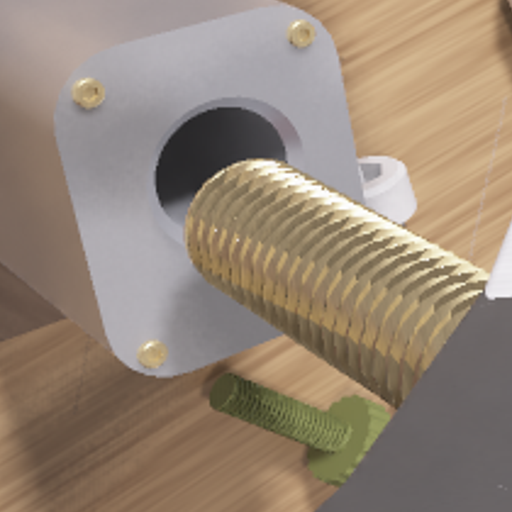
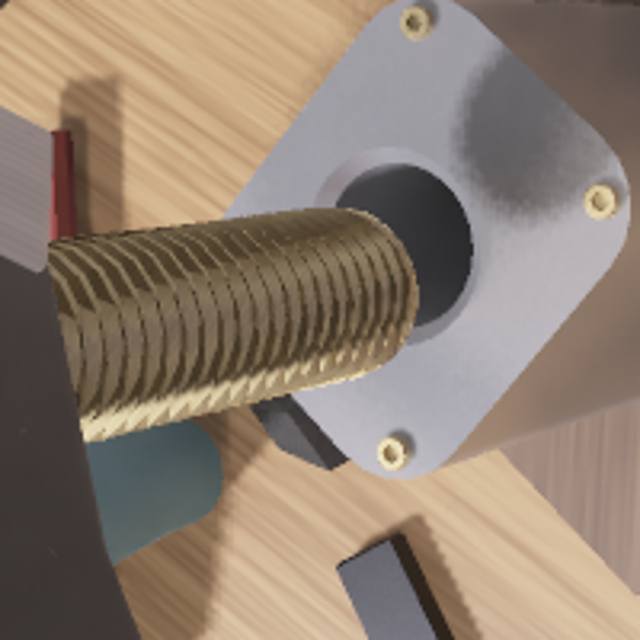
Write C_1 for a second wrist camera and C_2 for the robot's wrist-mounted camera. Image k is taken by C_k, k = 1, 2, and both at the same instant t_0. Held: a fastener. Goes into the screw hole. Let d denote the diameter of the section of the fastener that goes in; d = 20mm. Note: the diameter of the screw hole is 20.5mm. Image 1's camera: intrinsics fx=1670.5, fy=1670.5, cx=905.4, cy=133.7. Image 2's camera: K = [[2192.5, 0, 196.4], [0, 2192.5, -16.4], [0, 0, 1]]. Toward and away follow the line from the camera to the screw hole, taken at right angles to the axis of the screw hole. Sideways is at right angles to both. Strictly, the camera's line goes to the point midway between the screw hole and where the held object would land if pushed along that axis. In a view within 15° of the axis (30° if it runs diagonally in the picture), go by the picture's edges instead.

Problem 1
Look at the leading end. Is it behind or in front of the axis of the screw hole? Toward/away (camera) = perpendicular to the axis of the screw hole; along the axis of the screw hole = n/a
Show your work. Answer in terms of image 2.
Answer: Image 2: leading end at [345, 290], screw hole at [391, 246]
Image 1: leading end at [249, 223], screw hole at [228, 175]
Let g be the gap along the axis, d the offset away from image 2's camera, and s the offset downward in image 2
s ≈ 4.3 mm
In image 2 it looks 5.9 mm out along the axis: 0.49 g + 0.87 d - 0.01 s = 5.9
In image 1 it looks 6.0 mm out along the axis: 0.48 g - 0.14 d - 0.86 s = 6.0
Solving: g = 19.1 mm, d = -3.9 mm
Answer: In front
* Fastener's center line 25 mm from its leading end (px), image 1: [334, 274]
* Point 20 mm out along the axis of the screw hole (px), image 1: [290, 210]
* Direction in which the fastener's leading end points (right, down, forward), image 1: [-0.71, -0.24, 0.66]
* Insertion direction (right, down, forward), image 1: [-0.71, -0.24, 0.66]
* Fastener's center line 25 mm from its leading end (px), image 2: [228, 312]
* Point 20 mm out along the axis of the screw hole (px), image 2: [308, 259]
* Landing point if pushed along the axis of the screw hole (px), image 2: [423, 277]
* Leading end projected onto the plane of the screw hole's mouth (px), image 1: [192, 188]
